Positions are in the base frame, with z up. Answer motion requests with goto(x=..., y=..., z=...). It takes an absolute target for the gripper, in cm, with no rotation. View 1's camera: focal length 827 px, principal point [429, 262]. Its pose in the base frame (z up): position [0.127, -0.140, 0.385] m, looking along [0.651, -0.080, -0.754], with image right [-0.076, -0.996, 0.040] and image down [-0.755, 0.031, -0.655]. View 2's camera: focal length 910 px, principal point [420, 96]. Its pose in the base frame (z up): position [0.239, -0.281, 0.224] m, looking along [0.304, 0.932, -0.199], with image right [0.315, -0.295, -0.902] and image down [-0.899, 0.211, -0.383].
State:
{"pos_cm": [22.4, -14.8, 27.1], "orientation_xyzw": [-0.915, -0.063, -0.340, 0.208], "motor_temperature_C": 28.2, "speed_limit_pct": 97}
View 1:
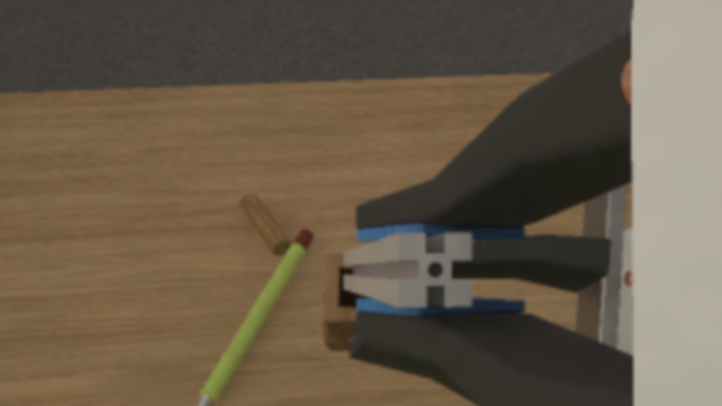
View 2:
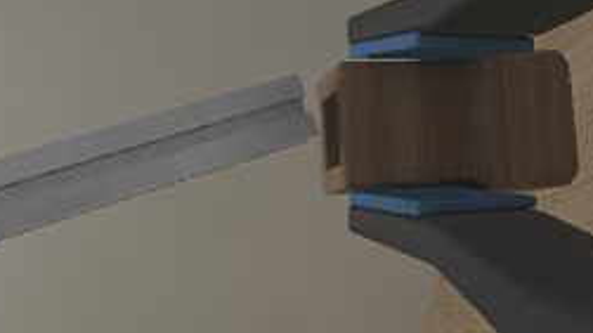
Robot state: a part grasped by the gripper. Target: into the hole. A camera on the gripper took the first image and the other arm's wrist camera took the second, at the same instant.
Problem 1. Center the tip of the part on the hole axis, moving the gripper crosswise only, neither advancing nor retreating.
goto(x=22.1, y=-14.7, z=26.9)
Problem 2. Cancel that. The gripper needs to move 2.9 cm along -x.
goto(x=19.5, y=-14.8, z=27.1)
